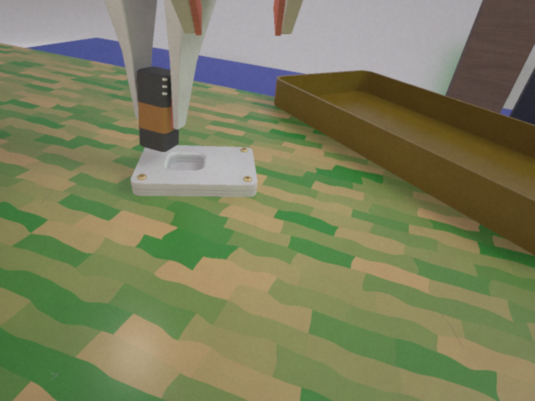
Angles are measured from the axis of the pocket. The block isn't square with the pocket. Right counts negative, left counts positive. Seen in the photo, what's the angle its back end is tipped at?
-5°

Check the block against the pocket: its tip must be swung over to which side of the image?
Right

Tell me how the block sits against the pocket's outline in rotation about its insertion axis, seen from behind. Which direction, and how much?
Clockwise, 22 degrees

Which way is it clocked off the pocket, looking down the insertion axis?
Clockwise

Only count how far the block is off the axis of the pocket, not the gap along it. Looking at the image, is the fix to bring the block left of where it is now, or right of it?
The fix is to bring it right.

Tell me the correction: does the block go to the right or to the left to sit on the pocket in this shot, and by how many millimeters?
To the right, 14 millimeters

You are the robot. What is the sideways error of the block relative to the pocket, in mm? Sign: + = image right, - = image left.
-14 mm
